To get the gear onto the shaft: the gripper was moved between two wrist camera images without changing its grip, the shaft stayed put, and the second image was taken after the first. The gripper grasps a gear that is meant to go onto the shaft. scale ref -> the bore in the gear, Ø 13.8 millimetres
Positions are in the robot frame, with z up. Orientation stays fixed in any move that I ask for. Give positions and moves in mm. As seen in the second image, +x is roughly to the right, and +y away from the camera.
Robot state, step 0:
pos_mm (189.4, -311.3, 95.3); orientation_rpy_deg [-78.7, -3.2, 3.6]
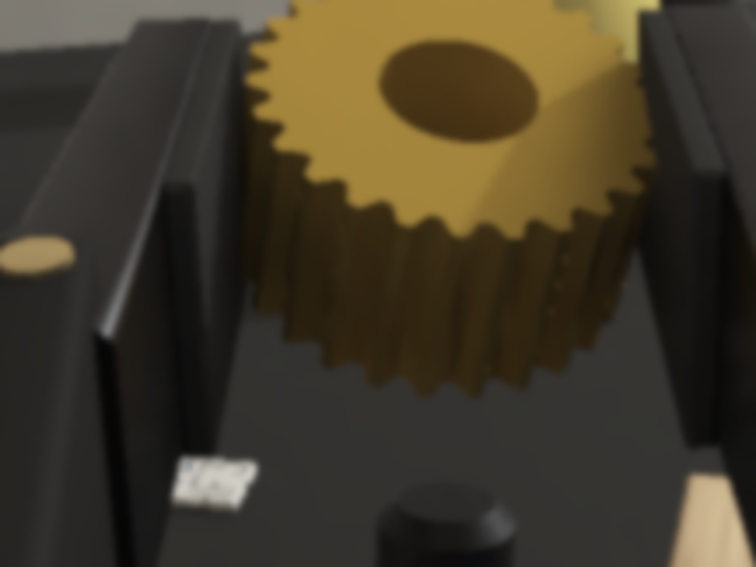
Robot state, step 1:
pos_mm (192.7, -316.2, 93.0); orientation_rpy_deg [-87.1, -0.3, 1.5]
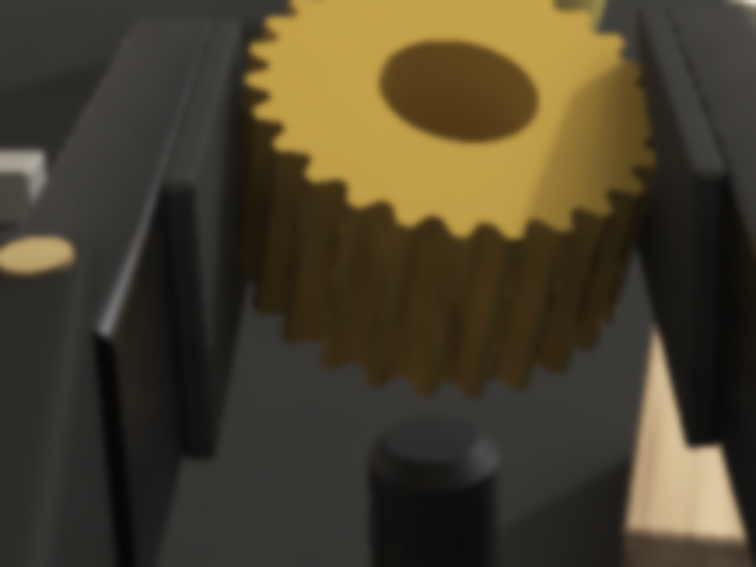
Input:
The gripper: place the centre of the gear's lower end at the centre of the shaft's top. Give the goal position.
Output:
(192.8, -316.2, 73.6)
